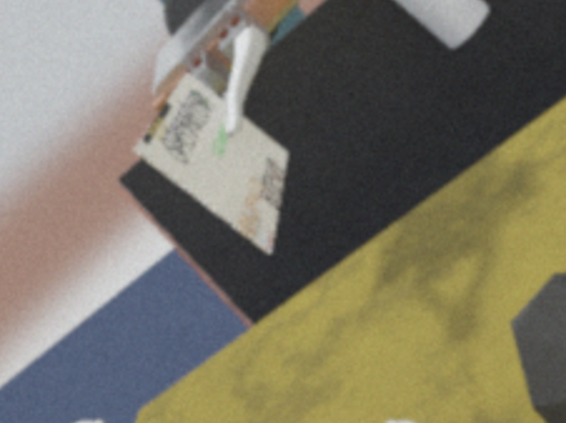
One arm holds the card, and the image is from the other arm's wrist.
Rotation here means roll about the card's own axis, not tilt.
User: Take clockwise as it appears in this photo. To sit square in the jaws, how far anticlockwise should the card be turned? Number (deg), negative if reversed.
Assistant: -5
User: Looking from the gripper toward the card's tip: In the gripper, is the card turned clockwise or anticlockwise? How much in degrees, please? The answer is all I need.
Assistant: Clockwise, 5°
